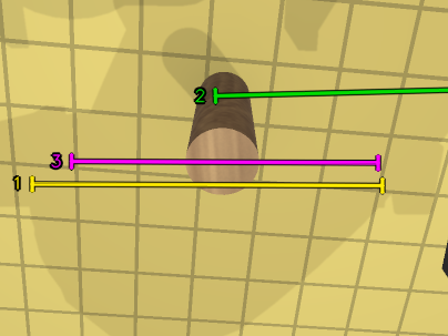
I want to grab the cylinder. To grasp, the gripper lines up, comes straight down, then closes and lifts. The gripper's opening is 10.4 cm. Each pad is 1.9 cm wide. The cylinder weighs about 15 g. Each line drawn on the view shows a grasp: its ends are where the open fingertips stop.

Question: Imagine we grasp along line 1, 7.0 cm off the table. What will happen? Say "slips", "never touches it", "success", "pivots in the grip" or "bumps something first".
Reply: never touches it
